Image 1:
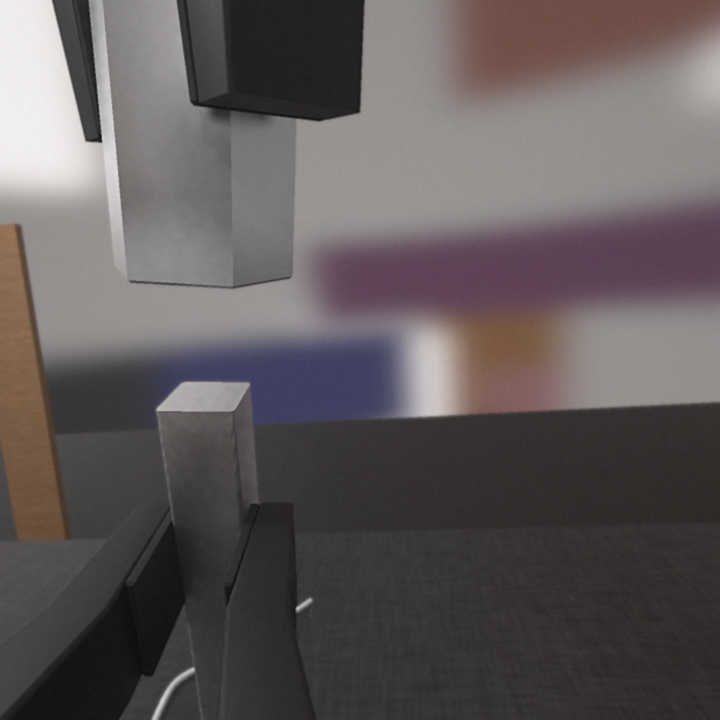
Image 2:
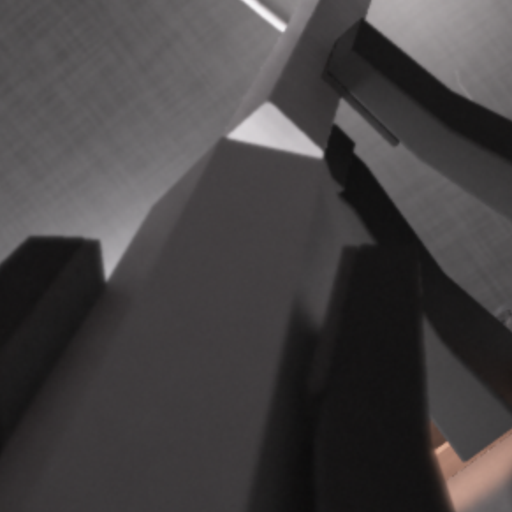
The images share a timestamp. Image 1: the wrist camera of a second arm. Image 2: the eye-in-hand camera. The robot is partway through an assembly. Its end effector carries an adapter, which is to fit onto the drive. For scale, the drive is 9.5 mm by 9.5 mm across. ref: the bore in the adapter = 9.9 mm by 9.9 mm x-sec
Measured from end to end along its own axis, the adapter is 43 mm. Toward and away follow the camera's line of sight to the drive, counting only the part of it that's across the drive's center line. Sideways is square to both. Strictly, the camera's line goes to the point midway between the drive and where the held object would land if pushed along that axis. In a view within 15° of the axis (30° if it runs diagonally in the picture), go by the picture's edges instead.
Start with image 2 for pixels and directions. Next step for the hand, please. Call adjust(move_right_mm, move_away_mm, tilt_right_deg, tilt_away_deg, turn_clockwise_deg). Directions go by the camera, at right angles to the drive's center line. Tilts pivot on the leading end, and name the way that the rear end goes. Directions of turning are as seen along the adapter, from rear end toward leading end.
adjust(-1.8, 1.1, -2, 3, -27)
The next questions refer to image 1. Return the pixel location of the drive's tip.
(206, 395)
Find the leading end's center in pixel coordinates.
(204, 273)
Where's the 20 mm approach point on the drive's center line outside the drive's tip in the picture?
(189, 235)
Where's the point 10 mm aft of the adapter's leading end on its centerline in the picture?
(201, 180)
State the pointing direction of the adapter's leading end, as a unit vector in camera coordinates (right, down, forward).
[-0.07, 0.94, 0.32]
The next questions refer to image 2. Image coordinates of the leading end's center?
(255, 225)
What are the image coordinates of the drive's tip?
(268, 152)
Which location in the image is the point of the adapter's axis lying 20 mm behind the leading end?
(207, 362)
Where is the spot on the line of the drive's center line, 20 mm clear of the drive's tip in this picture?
(224, 252)
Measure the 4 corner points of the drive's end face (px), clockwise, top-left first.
(211, 150), (268, 100), (325, 154), (269, 202)
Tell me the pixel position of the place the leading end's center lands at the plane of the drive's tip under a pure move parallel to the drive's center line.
(286, 150)
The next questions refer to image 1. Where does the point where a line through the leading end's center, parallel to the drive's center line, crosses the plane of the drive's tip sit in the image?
(217, 399)
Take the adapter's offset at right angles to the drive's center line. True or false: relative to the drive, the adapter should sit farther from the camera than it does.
True
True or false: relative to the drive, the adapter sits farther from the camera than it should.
False
